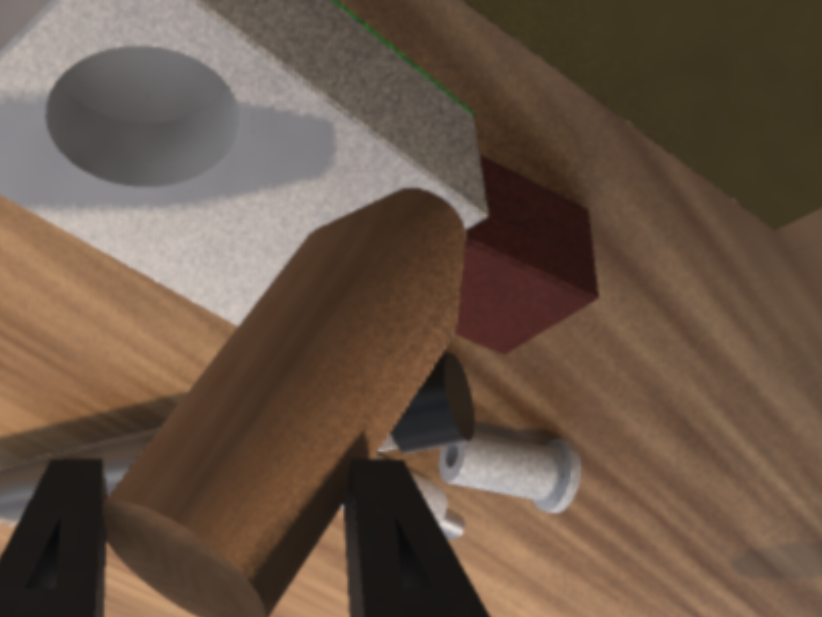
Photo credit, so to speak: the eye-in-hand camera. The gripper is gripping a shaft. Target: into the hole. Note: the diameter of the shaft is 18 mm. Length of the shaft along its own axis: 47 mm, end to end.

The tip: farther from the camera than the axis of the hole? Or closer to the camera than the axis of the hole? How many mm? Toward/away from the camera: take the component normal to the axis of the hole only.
Farther, 7 mm

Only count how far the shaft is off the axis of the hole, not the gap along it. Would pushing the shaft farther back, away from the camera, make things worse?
Yes

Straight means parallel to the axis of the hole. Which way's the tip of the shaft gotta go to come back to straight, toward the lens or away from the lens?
Toward

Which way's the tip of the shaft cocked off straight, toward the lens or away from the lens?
Away

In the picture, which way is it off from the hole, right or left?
right

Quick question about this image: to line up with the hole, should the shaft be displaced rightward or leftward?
It should be displaced leftward.

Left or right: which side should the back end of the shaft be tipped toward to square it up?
Right

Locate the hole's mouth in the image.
(142, 121)

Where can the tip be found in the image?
(425, 222)

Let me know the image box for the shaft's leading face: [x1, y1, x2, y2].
[386, 187, 465, 255]

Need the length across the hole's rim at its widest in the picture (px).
194 px

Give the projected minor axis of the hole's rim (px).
141 px

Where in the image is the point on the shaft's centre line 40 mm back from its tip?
(224, 505)

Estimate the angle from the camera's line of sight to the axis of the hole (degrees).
45°

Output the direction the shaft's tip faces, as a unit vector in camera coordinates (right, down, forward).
[0.54, -0.73, 0.42]

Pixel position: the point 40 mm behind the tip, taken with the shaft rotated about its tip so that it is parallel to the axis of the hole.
(467, 569)

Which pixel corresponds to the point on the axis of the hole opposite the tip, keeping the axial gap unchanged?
(140, 197)
